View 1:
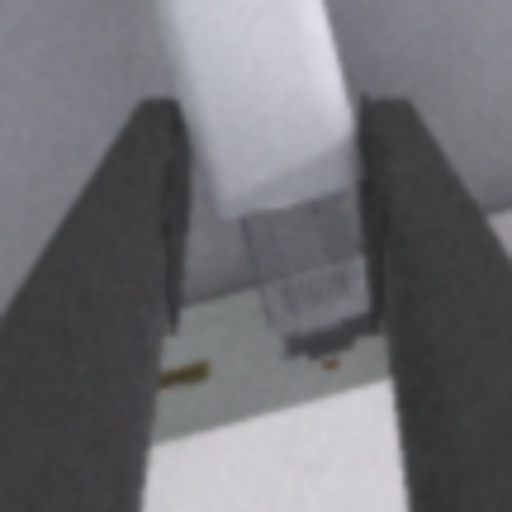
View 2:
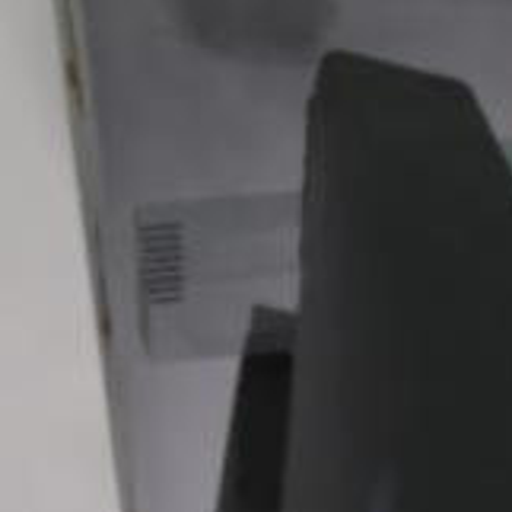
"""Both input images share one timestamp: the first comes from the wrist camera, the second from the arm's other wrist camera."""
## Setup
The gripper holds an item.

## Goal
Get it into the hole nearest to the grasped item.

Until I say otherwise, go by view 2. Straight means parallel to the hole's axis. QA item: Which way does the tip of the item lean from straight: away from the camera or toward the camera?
The tip leans 8° toward the camera.
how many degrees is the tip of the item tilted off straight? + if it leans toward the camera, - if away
+8°
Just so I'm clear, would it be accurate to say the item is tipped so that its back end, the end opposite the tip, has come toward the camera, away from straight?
No
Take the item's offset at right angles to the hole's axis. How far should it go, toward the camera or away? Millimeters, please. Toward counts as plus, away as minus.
-1.5 mm
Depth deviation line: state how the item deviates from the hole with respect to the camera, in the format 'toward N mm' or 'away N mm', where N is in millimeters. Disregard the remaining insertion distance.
toward 1.5 mm
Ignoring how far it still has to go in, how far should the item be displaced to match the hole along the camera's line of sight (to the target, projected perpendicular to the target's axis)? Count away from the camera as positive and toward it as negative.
+1.5 mm
